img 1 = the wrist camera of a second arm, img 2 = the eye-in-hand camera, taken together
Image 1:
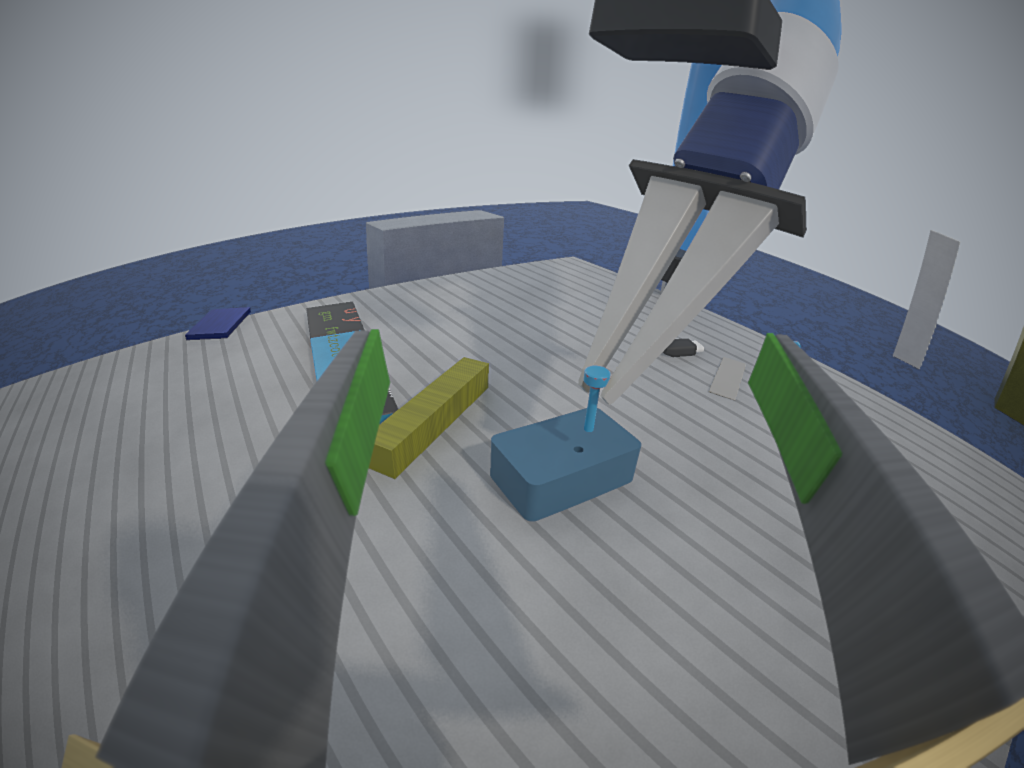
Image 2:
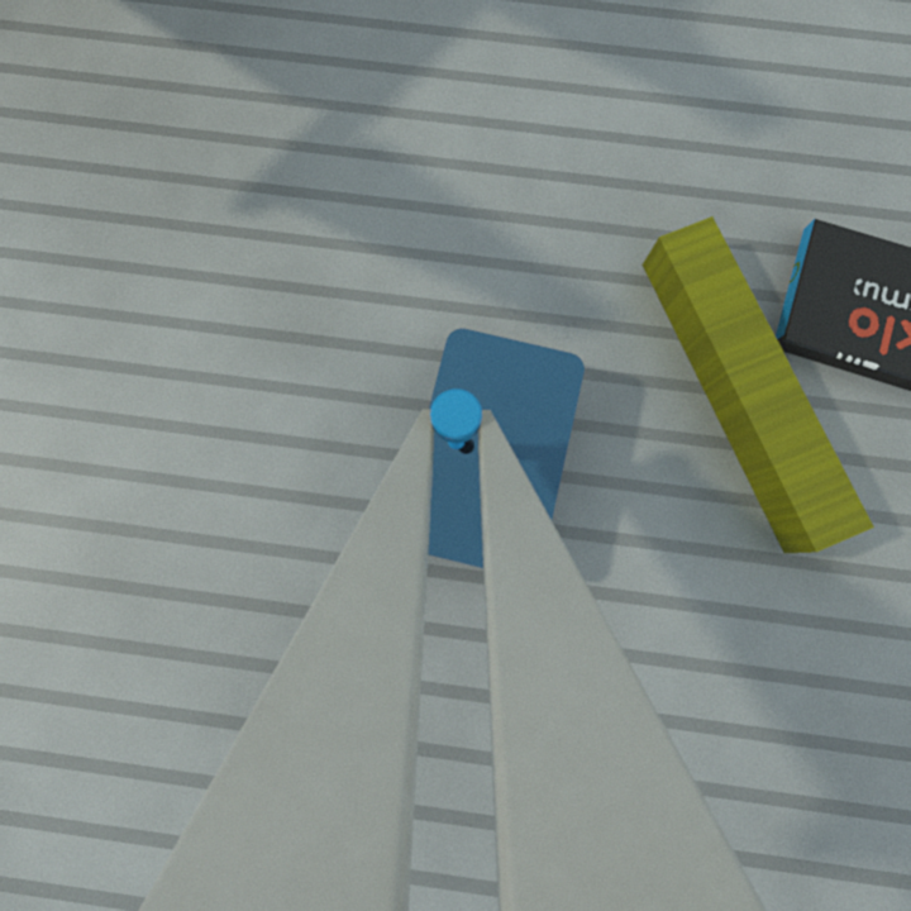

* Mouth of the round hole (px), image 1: (578, 449)
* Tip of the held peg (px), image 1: (588, 429)
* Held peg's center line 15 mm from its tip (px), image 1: (593, 399)
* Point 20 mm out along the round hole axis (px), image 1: (584, 411)
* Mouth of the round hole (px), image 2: (466, 445)
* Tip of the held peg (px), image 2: (456, 440)
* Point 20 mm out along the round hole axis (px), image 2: (467, 429)
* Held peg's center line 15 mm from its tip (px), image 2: (456, 427)
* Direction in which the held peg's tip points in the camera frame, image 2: [0.00, 0.17, 0.99]
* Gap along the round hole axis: 11.7 mm
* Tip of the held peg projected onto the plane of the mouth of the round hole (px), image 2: (456, 449)
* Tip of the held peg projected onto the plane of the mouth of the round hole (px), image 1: (584, 451)
